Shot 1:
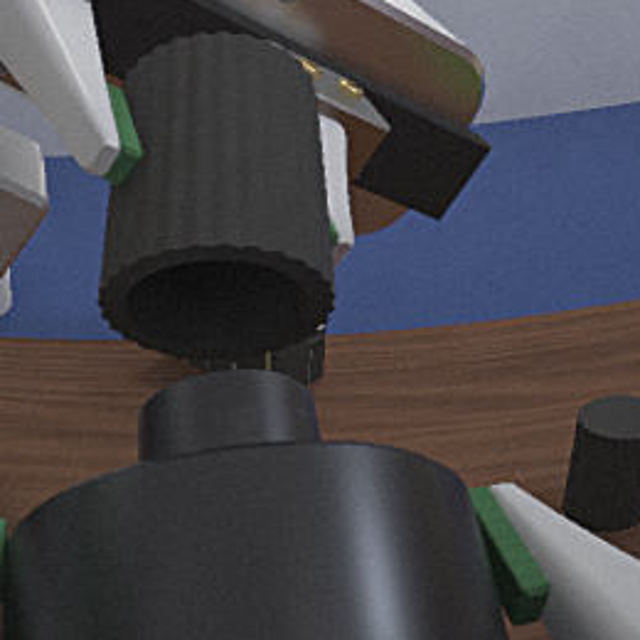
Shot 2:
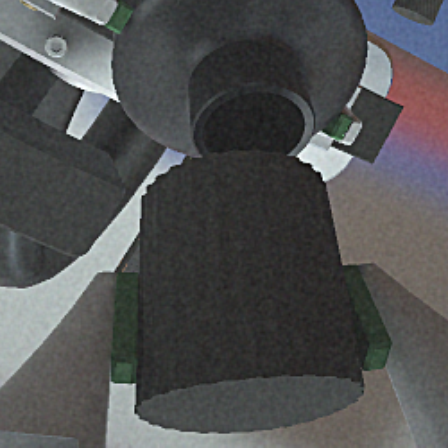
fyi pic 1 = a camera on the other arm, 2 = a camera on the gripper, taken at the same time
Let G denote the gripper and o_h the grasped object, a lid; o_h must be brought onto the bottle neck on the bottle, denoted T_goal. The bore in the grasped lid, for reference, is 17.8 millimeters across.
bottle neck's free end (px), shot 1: (226, 415)
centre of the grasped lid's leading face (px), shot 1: (216, 308)
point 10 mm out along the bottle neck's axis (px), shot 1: (216, 334)
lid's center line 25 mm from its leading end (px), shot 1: (217, 119)
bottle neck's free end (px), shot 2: (254, 131)
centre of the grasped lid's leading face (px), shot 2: (234, 203)
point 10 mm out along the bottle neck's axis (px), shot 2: (264, 183)
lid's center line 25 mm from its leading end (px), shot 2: (248, 388)
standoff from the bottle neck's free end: 9 mm
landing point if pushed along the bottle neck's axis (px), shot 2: (227, 155)
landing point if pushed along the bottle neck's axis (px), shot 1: (225, 385)
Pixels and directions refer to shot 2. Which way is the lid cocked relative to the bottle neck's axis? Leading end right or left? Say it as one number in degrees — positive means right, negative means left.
2
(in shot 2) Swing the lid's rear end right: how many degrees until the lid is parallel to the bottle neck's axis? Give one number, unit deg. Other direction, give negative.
2
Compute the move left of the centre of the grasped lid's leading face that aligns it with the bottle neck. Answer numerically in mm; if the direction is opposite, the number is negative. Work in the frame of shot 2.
-4
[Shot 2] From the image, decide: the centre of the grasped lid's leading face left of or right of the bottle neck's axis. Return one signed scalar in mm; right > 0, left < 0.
-4
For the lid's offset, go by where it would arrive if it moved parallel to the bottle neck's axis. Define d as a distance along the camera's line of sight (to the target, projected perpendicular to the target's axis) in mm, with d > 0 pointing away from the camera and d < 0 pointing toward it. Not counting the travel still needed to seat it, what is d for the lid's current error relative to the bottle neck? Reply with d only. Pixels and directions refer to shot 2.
3
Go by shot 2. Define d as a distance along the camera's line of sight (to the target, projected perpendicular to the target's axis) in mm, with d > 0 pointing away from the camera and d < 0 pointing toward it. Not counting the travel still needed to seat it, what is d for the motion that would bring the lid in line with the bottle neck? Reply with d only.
-3
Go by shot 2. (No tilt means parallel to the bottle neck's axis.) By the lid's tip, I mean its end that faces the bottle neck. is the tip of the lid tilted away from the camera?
no
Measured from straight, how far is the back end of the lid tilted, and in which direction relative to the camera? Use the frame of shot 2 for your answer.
10°, away from the camera
